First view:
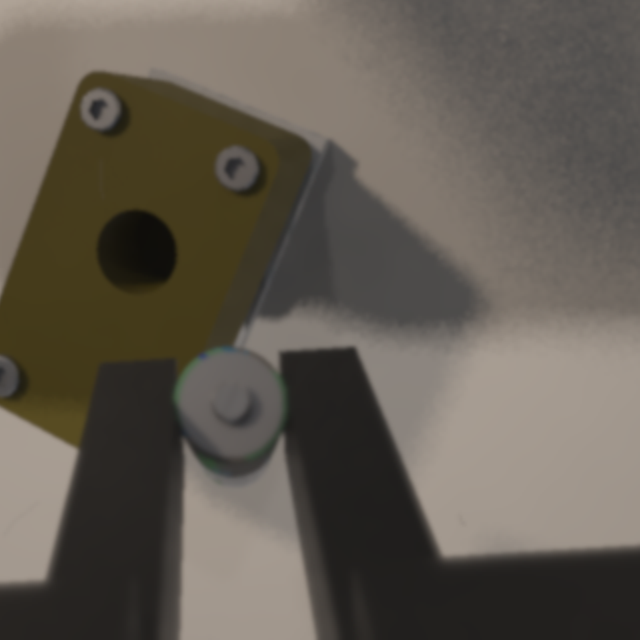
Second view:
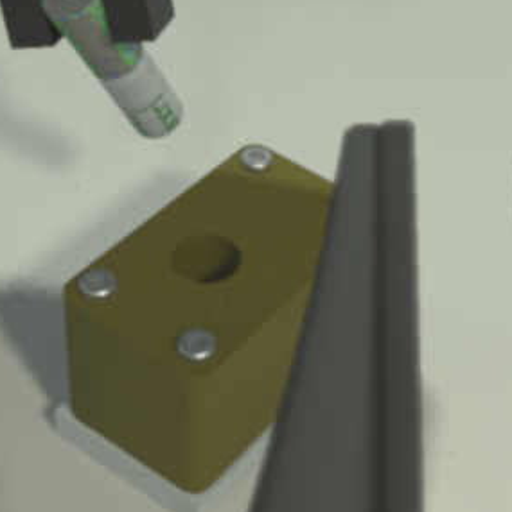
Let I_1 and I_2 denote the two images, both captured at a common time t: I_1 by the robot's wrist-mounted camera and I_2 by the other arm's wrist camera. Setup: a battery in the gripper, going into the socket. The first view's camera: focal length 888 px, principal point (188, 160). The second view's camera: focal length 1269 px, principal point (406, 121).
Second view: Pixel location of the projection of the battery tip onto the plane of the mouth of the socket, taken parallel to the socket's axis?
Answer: (158, 157)
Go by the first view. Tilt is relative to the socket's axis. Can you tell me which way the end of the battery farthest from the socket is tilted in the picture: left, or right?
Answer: Right
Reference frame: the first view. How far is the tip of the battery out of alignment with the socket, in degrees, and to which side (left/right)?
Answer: 11.5 degrees, left
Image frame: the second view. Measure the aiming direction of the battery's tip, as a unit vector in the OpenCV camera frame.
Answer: [0.17, 0.47, 0.86]
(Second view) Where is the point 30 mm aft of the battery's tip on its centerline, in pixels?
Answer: (101, 36)
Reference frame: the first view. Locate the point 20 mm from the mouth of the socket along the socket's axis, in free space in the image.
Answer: (85, 273)
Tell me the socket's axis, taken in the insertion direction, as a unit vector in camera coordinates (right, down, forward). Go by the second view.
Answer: [-0.12, 0.78, 0.62]
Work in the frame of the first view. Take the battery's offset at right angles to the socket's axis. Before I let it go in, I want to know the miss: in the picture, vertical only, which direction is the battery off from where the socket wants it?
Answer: Down
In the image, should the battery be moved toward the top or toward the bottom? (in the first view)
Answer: Top
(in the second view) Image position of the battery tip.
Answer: (158, 116)
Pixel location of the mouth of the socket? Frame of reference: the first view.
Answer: (136, 252)
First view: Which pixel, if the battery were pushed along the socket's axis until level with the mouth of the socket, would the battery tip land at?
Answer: (250, 422)
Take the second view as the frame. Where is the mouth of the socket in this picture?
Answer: (206, 258)
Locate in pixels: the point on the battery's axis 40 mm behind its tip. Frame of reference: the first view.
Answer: (231, 409)
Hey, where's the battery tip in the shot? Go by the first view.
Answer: (233, 447)
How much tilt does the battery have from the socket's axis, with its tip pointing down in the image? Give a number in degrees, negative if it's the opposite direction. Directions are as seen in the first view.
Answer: 25.3
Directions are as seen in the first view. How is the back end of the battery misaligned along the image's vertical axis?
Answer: Tilted up
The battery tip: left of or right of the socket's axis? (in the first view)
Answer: right
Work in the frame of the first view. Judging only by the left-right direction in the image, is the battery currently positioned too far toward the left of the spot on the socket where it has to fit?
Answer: No
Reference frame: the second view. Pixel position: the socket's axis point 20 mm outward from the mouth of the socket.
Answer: (208, 178)
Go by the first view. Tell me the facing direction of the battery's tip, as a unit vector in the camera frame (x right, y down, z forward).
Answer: [0.05, 0.39, 0.92]
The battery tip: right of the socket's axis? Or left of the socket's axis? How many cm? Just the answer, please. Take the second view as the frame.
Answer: left, 0.93 cm
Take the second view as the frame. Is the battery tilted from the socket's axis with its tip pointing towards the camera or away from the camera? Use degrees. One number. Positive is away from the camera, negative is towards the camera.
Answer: 21.4
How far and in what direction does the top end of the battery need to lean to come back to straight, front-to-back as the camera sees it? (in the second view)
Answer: 21.4° away from the camera
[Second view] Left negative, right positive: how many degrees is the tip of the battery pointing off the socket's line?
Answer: 18.8°
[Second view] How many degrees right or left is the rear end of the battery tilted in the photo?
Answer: 18.8° left.
